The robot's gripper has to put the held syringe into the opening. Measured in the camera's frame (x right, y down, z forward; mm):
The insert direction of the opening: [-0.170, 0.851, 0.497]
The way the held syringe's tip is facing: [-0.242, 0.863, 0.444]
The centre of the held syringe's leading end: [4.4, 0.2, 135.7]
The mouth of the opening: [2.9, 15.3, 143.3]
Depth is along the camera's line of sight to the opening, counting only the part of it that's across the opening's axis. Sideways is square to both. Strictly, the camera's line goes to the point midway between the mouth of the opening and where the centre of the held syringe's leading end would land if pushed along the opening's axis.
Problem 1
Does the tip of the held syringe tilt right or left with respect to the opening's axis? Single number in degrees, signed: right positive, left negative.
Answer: -4
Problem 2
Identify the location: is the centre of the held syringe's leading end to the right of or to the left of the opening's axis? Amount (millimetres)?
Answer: 1.5 mm left
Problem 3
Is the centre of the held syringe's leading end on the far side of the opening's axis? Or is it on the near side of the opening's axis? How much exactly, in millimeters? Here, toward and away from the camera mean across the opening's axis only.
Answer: 0.8 mm to the far side
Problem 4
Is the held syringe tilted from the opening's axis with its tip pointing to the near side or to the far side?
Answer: near side
